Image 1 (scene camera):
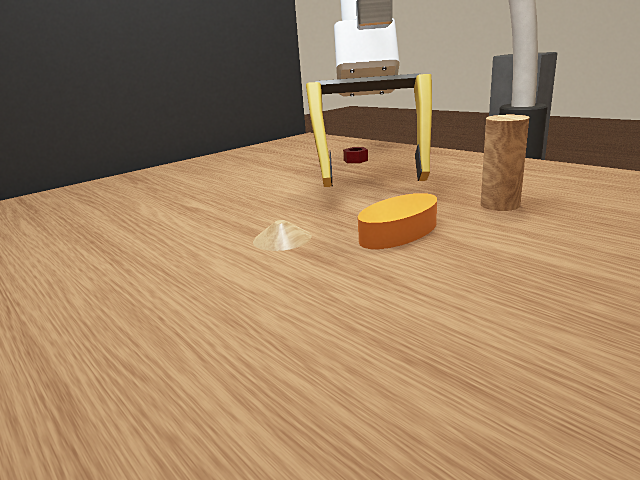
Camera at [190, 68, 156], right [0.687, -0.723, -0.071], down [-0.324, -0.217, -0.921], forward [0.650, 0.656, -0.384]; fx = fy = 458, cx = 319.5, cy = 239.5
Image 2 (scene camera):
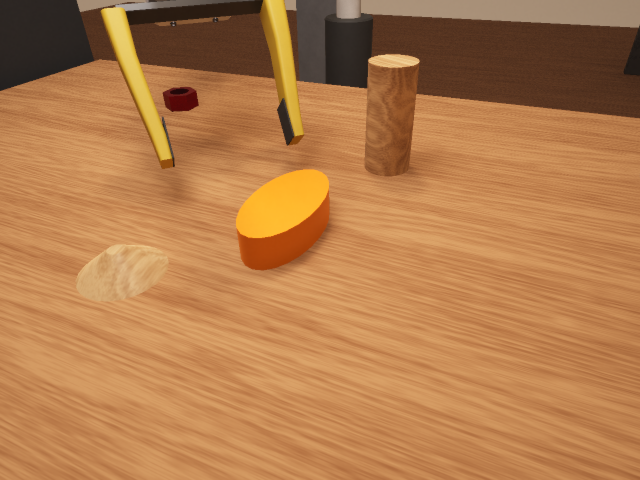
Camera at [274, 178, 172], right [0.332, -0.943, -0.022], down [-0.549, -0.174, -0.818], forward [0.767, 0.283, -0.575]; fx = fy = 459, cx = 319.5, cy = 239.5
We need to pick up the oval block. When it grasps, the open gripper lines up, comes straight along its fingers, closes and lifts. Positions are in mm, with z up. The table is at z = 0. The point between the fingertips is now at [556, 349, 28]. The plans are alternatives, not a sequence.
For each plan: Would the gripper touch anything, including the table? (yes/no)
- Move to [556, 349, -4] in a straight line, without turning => yes
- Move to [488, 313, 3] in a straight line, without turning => yes
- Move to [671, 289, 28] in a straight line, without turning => no
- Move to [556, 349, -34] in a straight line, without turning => yes
